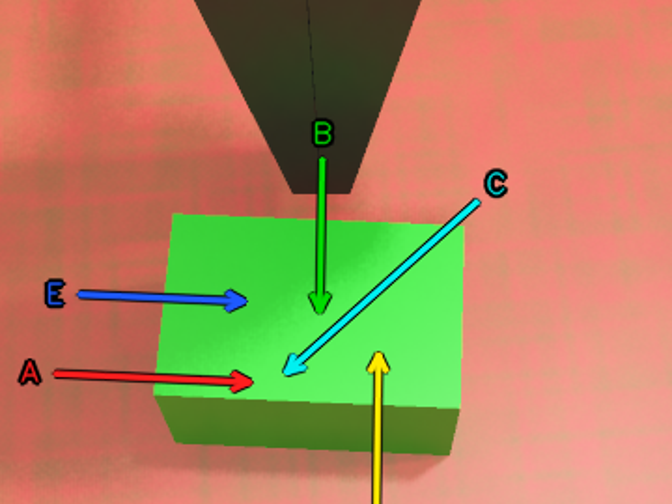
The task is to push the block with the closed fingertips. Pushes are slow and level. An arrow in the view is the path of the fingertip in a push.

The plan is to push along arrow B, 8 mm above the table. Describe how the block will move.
It slides along with almost no turn.
